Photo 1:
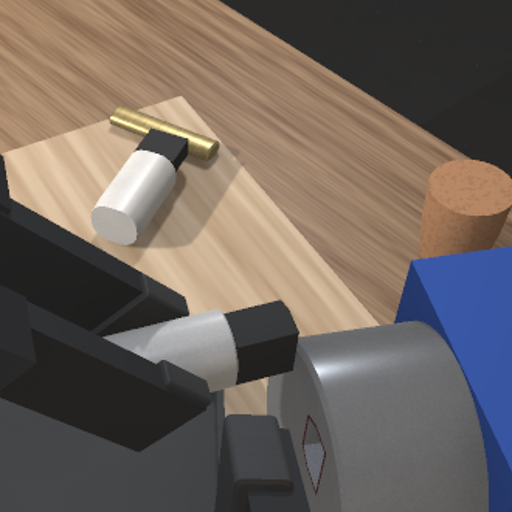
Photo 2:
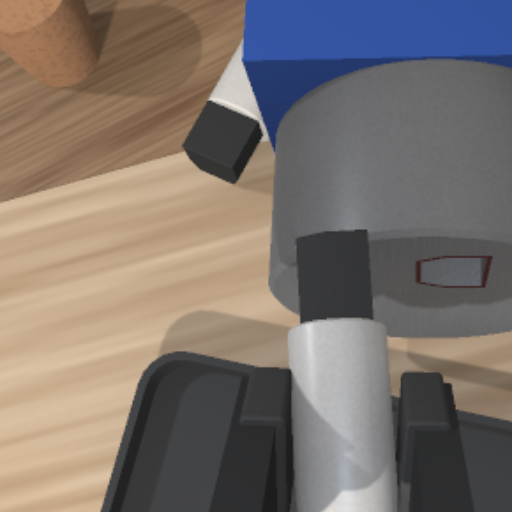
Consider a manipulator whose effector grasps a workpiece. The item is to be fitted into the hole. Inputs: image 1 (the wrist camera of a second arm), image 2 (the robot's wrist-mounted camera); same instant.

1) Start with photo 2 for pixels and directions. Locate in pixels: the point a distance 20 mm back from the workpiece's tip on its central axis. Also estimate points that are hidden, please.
[337, 348]

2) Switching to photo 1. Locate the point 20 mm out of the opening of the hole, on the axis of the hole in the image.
[239, 463]

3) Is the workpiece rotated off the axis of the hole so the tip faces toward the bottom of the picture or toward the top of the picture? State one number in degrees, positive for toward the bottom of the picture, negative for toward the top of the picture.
-6

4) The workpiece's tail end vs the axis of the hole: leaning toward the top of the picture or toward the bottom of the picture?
down

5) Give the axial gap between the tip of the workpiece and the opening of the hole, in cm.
0.29

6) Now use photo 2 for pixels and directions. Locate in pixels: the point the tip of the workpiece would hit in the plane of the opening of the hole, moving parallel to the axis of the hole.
[332, 232]

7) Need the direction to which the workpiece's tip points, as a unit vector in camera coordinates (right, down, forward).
[-0.06, -0.98, 0.16]

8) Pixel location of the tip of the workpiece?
[331, 246]

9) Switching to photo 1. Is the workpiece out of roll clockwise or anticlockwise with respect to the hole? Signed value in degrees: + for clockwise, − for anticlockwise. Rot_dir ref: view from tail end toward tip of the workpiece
5

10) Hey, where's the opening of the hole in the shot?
[313, 451]

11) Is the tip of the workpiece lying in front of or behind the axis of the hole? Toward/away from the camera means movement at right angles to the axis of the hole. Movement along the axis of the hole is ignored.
in front

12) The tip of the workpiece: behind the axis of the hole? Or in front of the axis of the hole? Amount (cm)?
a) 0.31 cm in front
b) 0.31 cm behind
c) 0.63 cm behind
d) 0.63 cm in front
a

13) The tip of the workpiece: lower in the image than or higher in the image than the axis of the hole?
higher

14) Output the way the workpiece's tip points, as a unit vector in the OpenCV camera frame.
[0.97, -0.25, 0.08]

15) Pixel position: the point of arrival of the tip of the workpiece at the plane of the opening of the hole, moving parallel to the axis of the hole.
[298, 331]

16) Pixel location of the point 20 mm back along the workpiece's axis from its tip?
[215, 350]

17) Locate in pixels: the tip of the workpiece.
[288, 332]

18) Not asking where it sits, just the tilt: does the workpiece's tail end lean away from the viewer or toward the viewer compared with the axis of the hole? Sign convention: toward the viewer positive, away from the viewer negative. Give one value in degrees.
1

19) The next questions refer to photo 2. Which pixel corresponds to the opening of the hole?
[452, 272]

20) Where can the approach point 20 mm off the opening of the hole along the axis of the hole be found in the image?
[451, 362]
